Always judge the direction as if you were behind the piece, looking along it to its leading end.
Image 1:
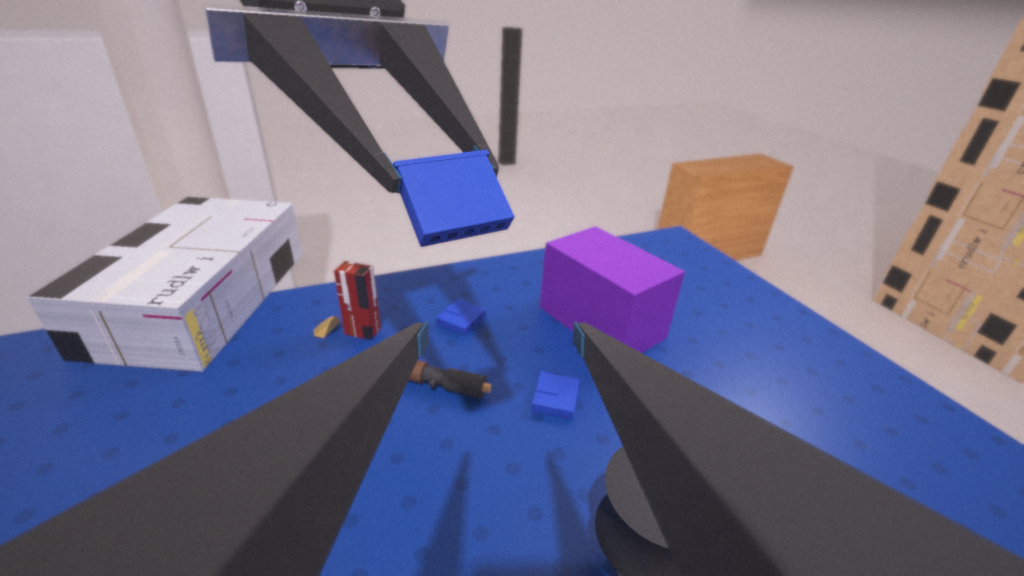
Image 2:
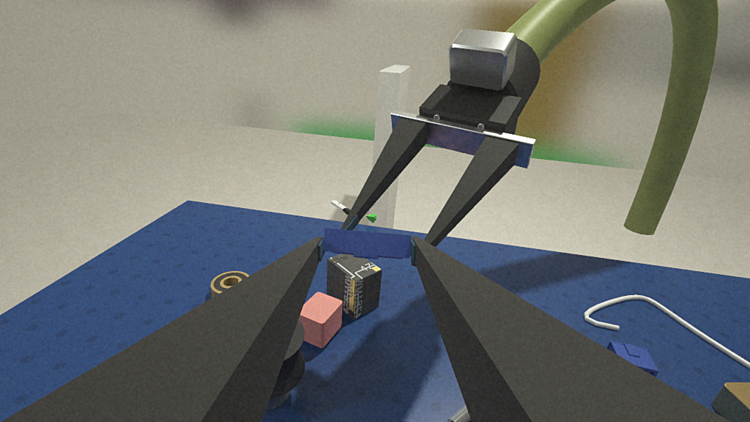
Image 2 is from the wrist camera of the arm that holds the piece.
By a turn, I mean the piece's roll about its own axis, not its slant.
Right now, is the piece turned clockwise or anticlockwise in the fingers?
clockwise
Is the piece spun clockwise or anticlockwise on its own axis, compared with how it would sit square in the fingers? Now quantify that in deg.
clockwise, 5°
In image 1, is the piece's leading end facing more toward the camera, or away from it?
toward
